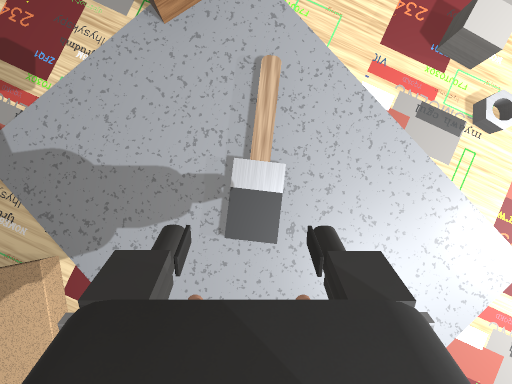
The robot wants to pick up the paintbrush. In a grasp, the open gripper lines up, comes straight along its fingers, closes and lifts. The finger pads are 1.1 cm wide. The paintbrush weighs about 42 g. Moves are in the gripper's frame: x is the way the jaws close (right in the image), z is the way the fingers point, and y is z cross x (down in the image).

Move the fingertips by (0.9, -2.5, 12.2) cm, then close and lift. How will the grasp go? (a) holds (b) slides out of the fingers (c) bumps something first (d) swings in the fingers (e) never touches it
e

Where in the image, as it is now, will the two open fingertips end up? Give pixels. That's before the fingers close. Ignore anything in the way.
(224, 138) and (295, 139)

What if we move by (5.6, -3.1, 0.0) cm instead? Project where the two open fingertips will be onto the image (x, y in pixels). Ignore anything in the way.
(300, 180) and (422, 181)

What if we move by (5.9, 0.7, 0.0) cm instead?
(300, 244) and (412, 245)

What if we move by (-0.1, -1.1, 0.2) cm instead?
(189, 213) and (306, 214)

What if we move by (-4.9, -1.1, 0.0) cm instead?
(94, 213) and (214, 214)
